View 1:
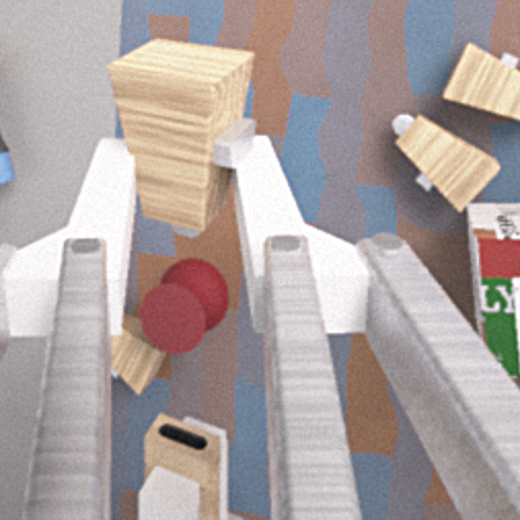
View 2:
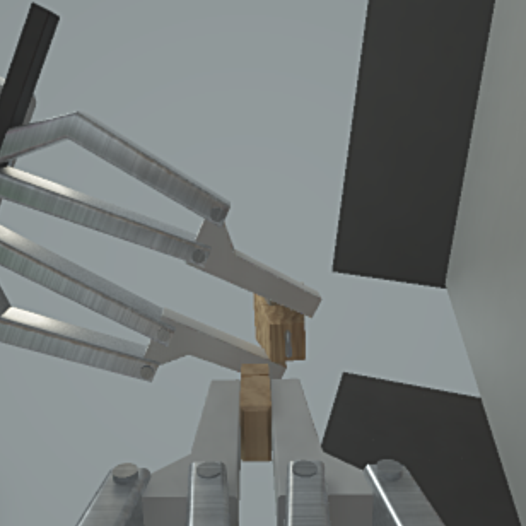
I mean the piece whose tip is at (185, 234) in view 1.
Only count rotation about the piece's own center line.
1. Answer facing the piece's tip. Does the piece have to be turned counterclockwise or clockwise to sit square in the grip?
clockwise
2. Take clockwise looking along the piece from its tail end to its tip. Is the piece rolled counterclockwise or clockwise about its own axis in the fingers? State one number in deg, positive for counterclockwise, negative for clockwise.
-28
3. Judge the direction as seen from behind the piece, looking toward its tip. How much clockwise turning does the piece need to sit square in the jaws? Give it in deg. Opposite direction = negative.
-28
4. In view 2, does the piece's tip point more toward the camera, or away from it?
toward
